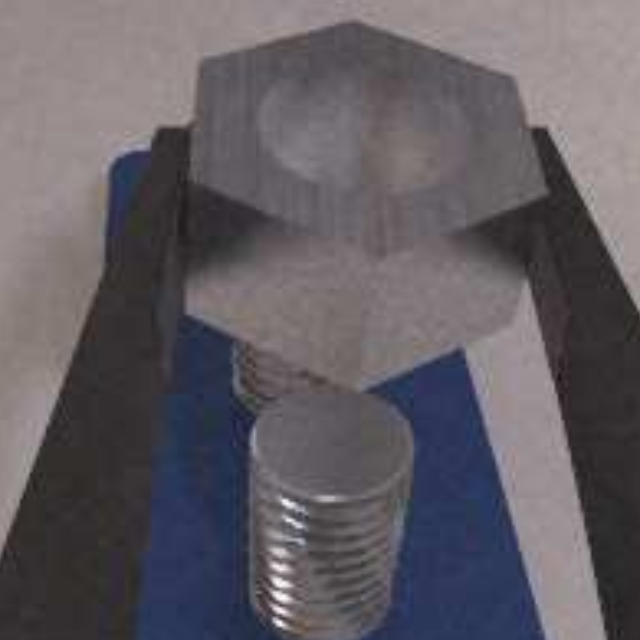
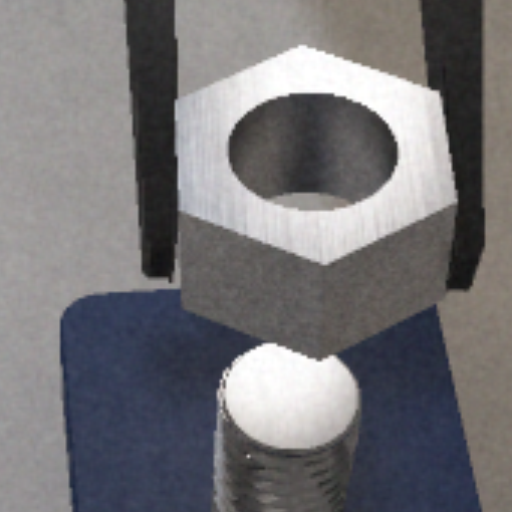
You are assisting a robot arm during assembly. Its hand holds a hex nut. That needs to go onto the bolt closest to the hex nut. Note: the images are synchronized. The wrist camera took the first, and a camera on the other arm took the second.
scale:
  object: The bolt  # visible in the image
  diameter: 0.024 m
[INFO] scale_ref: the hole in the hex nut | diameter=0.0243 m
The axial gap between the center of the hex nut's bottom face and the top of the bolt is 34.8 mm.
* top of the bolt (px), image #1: x=332, y=438
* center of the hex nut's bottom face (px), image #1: x=346, y=256
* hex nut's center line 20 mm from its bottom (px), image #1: x=364, y=127
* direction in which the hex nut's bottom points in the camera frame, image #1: [-0.08, 0.82, 0.57]
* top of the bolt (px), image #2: x=291, y=394
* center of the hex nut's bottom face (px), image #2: x=307, y=250
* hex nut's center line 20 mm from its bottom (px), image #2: x=312, y=152
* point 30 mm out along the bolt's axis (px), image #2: x=305, y=278
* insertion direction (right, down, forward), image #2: [-0.04, 0.56, 0.83]
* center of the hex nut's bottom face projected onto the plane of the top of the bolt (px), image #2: x=291, y=387
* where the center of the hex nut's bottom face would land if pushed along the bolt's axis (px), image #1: x=332, y=445
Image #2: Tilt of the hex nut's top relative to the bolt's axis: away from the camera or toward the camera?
away
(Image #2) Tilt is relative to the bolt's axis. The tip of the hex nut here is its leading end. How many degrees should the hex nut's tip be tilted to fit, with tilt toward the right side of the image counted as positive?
-3°
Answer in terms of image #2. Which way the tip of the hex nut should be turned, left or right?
It should be turned to the left.
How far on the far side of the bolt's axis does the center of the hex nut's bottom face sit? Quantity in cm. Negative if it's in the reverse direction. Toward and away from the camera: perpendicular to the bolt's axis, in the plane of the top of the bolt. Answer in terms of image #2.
0.14
